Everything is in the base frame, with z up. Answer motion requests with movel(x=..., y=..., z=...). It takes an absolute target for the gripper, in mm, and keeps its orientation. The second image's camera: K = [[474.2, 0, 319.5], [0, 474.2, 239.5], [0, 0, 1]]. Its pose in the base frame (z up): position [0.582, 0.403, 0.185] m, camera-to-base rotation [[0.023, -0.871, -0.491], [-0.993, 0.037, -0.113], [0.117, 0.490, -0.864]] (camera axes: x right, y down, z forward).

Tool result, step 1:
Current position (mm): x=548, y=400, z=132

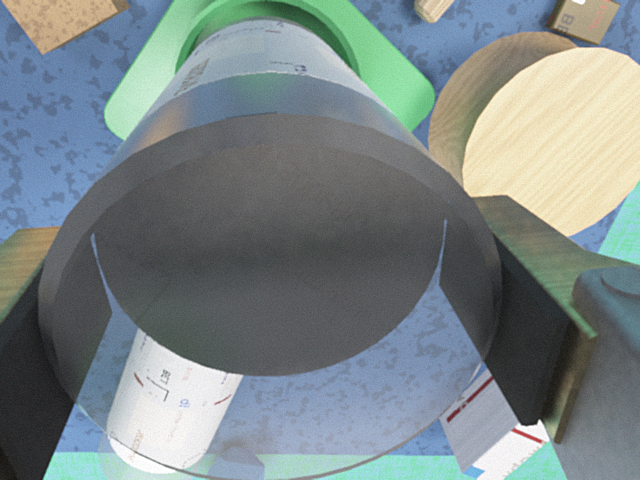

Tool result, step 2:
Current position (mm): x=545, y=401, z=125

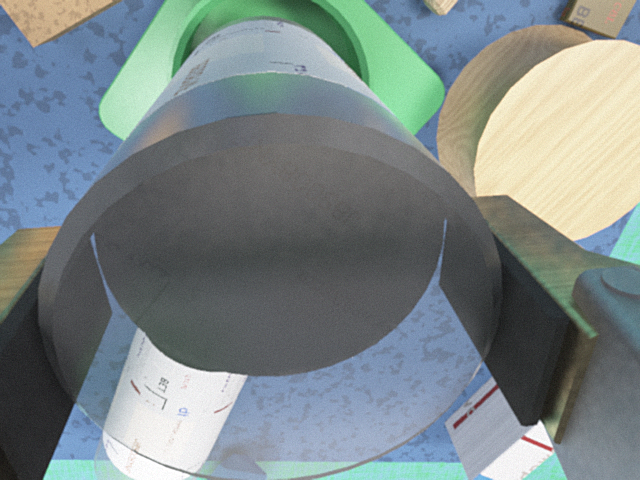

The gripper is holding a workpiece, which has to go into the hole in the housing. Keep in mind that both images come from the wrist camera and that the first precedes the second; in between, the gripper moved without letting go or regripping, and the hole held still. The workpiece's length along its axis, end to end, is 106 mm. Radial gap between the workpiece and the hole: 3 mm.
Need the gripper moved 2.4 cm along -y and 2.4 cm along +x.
movel(x=569, y=377, z=125)
